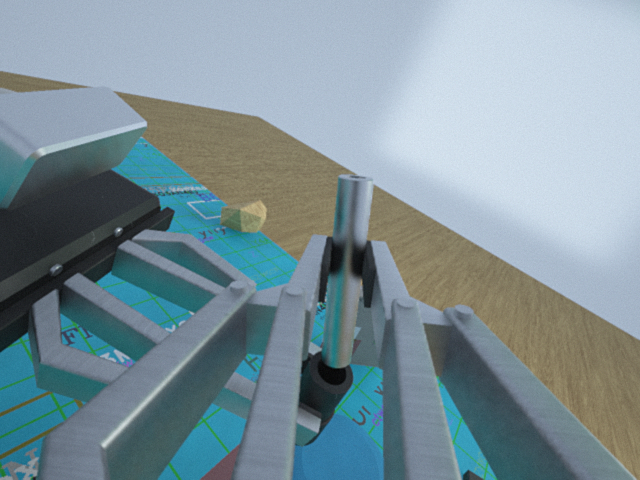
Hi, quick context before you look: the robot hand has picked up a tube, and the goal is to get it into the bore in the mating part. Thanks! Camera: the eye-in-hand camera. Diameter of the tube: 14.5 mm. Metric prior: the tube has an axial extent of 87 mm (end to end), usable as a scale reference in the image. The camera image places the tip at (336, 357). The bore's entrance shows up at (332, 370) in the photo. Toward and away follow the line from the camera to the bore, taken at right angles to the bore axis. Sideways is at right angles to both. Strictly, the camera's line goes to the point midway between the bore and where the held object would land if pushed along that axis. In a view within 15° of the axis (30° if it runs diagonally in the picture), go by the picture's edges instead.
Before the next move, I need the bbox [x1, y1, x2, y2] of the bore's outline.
[317, 356, 346, 385]
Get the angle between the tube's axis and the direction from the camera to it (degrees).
52°
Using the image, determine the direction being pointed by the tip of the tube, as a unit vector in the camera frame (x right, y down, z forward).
[-0.08, 0.95, 0.30]
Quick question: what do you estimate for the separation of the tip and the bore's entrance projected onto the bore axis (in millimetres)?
4.2 mm
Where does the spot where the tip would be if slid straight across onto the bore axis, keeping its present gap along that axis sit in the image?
(335, 365)
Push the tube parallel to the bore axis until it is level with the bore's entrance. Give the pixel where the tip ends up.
(332, 362)
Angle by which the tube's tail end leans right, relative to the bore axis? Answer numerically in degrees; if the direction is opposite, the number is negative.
-21
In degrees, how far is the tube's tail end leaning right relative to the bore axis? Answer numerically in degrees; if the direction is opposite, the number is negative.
-21
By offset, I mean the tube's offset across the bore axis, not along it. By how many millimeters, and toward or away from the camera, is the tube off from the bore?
4.1 mm away from the camera.
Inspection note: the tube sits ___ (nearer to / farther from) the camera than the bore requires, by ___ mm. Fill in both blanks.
Farther from, 4.1 mm
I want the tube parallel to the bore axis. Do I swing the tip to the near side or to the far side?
far side
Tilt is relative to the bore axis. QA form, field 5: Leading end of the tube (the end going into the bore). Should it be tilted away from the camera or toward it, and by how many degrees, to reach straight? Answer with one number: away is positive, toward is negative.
6°
